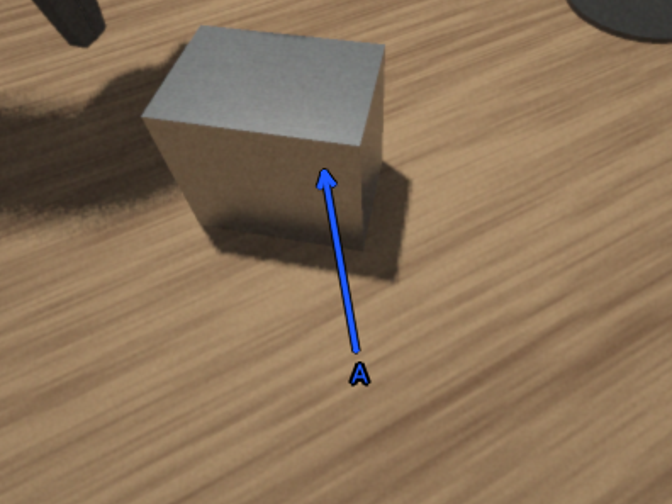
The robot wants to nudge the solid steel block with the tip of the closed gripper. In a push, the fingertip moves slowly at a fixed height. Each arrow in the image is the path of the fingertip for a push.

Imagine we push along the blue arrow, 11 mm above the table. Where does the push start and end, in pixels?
From (356, 350) to (324, 172)

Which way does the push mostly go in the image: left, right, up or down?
up

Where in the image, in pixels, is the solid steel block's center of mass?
(284, 142)

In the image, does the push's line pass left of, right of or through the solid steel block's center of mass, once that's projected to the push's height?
Right of it

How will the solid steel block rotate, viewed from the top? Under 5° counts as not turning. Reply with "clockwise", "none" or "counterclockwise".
counterclockwise
